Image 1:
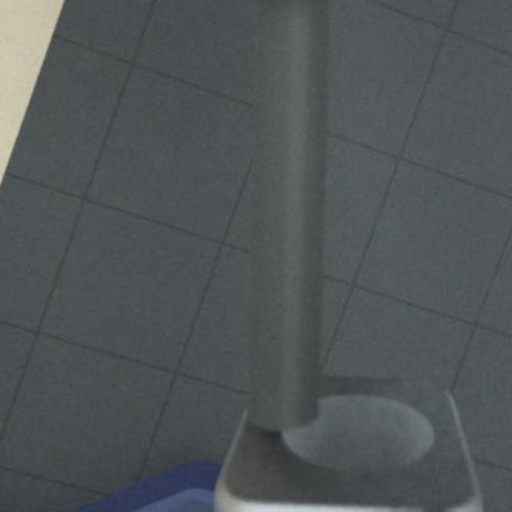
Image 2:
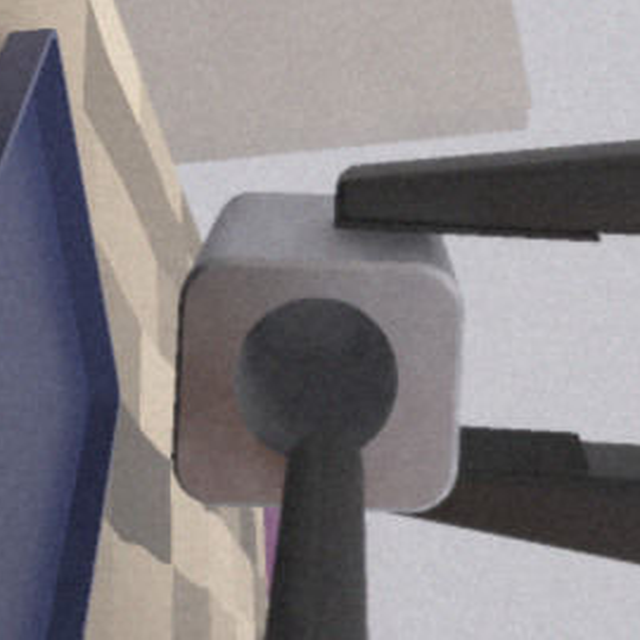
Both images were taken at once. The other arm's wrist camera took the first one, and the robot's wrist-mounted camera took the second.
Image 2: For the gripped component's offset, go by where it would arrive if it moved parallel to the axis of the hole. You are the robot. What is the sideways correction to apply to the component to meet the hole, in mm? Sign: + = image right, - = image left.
-1.6 mm
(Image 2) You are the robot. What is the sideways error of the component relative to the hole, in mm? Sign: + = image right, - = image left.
+1.6 mm
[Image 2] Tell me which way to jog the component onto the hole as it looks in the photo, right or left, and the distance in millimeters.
Left, 1.6 millimeters
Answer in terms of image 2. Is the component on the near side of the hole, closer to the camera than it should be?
No
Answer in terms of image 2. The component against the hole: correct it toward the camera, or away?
toward the camera
